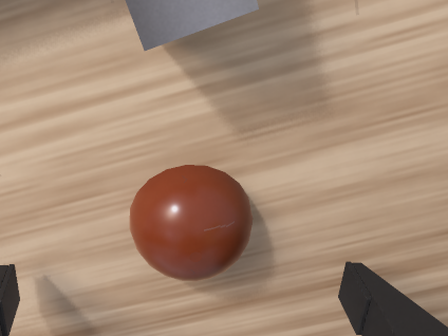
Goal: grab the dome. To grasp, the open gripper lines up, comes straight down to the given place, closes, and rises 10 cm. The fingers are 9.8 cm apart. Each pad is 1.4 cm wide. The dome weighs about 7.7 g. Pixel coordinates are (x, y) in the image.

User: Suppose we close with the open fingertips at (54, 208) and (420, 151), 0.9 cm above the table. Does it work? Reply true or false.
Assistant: false
